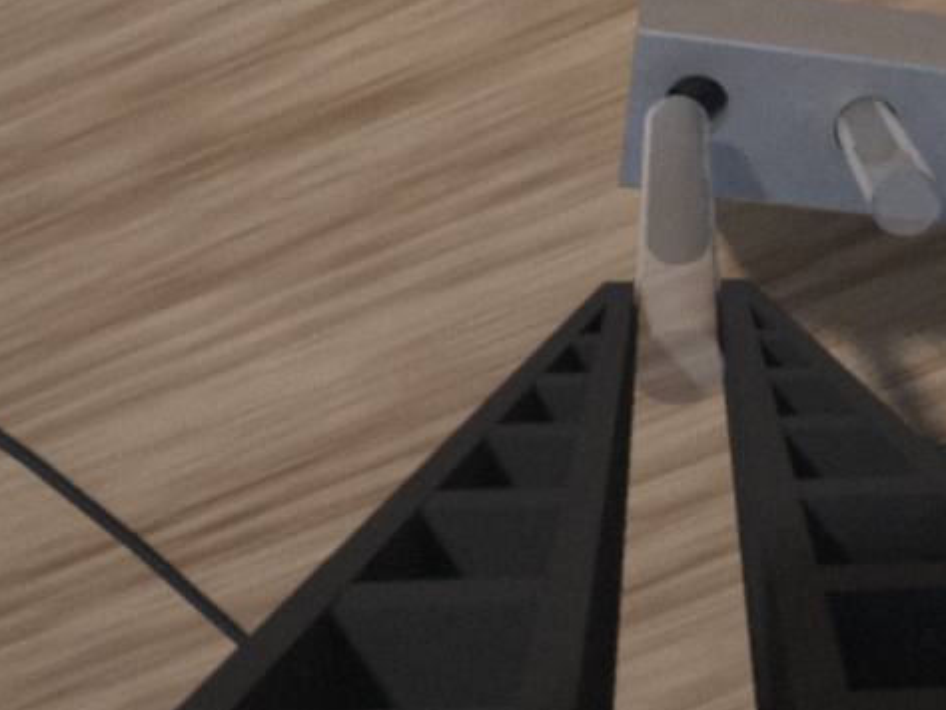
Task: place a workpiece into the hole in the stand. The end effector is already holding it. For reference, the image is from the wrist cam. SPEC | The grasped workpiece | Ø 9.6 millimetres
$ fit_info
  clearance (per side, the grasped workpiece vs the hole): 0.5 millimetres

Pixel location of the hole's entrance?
(696, 107)

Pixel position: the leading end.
(677, 122)

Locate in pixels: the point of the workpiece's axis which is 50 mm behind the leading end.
(678, 300)

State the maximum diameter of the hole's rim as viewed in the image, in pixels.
67 px

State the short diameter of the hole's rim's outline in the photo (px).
64 px

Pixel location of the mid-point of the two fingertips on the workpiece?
(678, 322)

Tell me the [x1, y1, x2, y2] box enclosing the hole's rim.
[663, 74, 730, 139]

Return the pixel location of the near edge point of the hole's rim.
(695, 74)

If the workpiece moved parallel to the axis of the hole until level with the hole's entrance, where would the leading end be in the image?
(676, 105)

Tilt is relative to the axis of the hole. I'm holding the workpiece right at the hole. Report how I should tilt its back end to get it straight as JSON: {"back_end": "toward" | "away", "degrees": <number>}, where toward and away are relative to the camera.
{"back_end": "toward", "degrees": 7}

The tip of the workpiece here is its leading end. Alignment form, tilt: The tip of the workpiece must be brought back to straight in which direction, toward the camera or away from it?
The tip must be brought back 7° away from the camera.
